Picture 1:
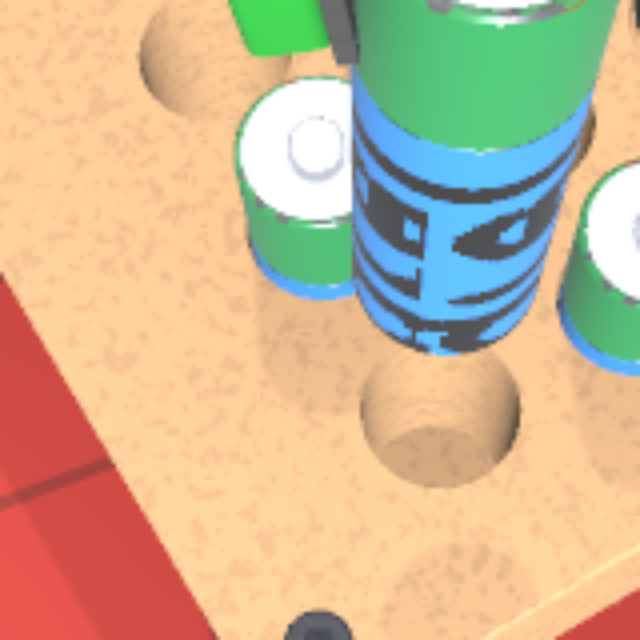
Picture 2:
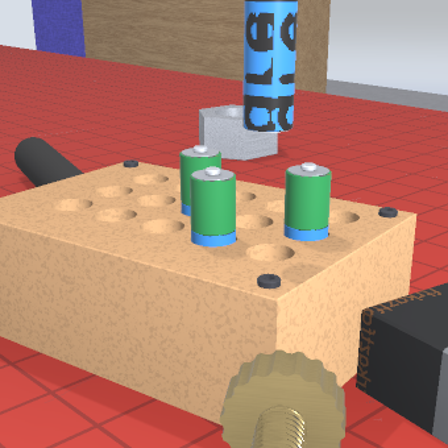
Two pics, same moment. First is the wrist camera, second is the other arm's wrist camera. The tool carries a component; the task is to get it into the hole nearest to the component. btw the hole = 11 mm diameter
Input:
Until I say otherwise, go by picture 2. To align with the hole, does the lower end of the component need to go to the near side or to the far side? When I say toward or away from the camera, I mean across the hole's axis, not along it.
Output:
near side

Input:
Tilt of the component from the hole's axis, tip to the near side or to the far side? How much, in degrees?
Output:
1° to the near side

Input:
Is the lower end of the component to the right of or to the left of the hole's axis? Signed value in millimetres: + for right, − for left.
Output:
-1.0

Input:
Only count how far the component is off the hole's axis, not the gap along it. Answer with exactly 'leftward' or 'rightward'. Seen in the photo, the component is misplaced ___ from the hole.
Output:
leftward

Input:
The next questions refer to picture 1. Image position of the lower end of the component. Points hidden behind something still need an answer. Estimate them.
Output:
[446, 268]

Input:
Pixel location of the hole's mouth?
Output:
[440, 410]

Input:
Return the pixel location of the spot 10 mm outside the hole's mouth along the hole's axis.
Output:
[443, 374]

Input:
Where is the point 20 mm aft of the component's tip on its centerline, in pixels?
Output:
[463, 135]

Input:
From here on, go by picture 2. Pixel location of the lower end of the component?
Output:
[267, 128]

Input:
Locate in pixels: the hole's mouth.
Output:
[270, 252]

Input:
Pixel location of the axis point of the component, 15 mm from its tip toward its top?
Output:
[269, 53]

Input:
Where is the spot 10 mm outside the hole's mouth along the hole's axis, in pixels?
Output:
[270, 209]

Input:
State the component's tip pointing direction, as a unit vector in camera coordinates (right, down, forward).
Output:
[-0.01, 0.92, 0.39]

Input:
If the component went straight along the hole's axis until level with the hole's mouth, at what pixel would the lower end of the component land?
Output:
[265, 249]

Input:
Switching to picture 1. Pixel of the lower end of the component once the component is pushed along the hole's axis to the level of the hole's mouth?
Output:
[437, 384]
